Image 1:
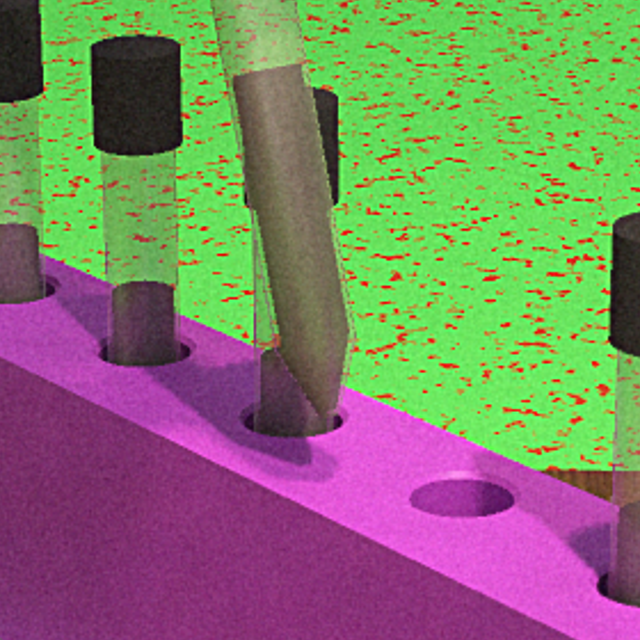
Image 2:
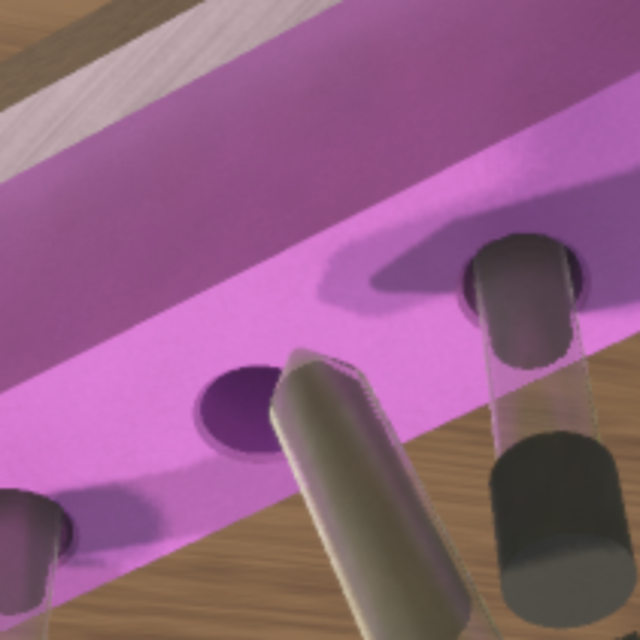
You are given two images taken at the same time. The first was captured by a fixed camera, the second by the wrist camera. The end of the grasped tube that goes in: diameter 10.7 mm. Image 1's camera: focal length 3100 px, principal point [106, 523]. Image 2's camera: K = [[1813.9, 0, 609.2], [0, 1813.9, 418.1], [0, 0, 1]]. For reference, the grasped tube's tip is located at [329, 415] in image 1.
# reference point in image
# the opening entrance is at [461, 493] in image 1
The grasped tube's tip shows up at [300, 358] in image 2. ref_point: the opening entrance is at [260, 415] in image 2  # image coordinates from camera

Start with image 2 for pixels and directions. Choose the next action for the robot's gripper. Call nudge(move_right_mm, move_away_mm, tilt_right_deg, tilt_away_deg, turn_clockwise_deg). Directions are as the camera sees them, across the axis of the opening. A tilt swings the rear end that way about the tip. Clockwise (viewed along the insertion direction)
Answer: nudge(-4.3, 16.9, -13, 9, 0)
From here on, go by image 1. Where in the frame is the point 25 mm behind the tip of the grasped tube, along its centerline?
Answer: [294, 227]
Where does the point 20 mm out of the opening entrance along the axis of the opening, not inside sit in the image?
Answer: [463, 351]
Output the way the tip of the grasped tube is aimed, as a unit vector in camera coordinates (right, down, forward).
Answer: [0.19, 0.96, 0.19]
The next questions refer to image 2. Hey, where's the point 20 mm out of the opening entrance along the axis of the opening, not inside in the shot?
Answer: [257, 536]
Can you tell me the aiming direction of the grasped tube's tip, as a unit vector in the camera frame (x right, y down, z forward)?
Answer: [-0.37, -0.52, 0.77]
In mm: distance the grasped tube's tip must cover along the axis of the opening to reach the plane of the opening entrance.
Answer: 10.2 mm
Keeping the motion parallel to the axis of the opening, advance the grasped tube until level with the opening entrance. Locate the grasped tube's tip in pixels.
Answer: [299, 300]
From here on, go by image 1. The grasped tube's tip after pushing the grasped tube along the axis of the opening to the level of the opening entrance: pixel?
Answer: [329, 486]
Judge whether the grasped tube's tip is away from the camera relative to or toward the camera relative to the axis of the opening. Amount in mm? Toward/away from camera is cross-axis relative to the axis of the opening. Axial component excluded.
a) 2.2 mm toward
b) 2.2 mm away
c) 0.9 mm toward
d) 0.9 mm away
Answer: b
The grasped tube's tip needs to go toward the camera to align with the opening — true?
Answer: yes
